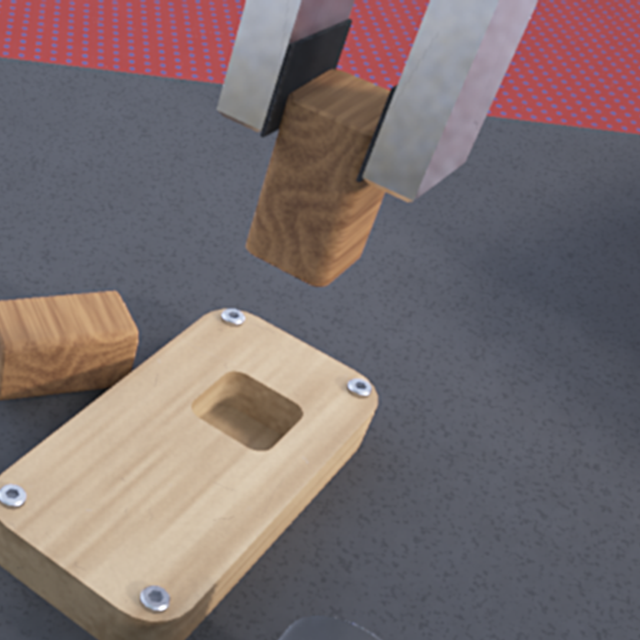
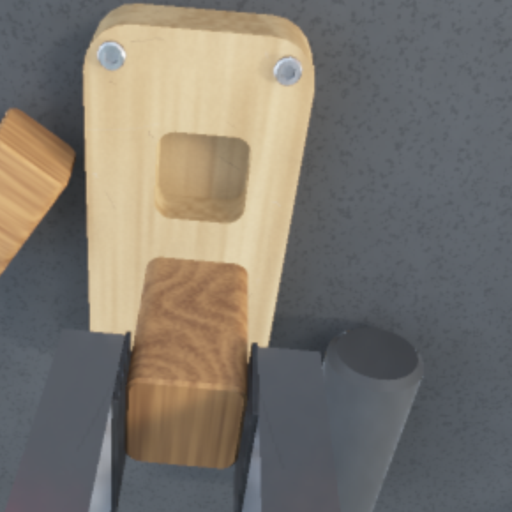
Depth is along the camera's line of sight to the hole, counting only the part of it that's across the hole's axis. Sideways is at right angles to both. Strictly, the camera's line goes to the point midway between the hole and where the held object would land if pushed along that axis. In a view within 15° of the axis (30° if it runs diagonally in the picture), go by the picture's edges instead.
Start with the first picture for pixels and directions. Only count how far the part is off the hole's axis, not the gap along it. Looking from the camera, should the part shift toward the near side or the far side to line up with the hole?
Far side
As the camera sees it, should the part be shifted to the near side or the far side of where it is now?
the far side
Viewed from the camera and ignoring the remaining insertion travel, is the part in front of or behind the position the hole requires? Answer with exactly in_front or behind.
in_front
